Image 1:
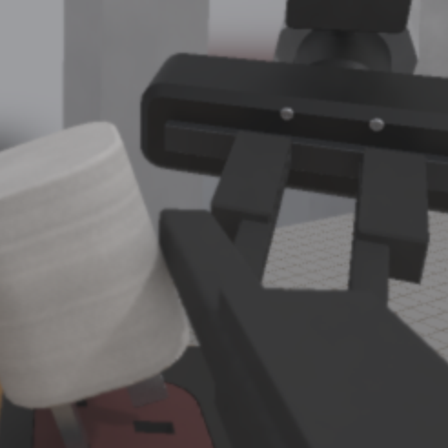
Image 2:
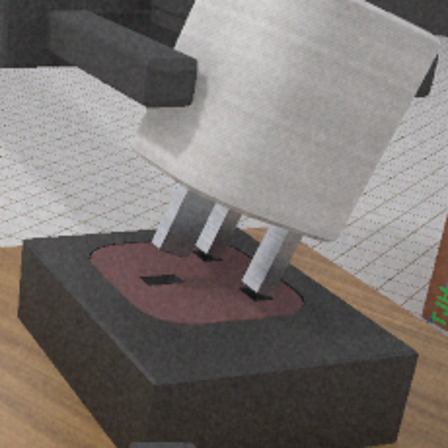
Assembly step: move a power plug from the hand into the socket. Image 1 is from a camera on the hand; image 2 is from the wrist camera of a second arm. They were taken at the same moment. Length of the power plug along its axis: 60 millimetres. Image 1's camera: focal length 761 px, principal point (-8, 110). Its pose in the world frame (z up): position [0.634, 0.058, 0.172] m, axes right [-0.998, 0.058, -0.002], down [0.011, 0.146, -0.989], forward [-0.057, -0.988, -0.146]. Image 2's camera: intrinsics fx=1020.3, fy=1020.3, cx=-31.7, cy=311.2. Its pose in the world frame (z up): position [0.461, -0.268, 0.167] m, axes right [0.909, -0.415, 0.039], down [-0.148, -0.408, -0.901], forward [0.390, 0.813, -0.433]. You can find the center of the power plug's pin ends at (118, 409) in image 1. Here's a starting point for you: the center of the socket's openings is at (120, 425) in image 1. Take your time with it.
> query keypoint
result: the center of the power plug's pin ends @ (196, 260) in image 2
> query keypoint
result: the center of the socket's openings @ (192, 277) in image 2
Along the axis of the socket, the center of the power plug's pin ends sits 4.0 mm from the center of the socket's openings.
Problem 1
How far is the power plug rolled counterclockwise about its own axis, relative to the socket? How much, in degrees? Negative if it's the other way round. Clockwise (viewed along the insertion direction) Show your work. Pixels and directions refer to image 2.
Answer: Across its tip, its midline runs from (154, 247) to (236, 273)
Matched to the socket, that would run from (154, 247) to (236, 273)
So it's rolled about 0°
=> 0
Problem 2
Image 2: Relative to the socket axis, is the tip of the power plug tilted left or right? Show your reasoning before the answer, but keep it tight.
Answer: Tip at (196, 260)
50 mm back along its center line: (302, 45)
If it were straight, that would be at (230, 31)
The difference has a component of 75.0 px right
At about 5.05 px/mm, that's 75.0 / 5.05 = 14.9 mm
Its rear end leans asin(14.9 / 50) = 17° that way, so its tip points left
=> left
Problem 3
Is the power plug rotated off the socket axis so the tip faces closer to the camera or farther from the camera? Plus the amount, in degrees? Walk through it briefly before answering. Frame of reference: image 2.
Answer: If it were straight, the power plug would be seen about 68° from end-on
It's seen about 80° from end-on
Its rear end leans 80 - 68 = 12° farther from the camera, so its tip points closer to the camera
=> 12° closer
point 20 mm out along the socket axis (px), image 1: (122, 341)
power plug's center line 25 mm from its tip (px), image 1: (81, 308)
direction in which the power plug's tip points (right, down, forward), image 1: [0.35, 0.93, 0.11]
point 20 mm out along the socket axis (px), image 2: (204, 192)
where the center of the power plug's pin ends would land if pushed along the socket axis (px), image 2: (194, 276)
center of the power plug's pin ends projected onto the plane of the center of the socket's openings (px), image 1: (118, 425)
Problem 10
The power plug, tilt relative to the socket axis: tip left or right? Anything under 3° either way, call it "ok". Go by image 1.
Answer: right
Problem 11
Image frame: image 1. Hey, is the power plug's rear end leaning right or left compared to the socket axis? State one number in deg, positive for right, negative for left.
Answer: -20
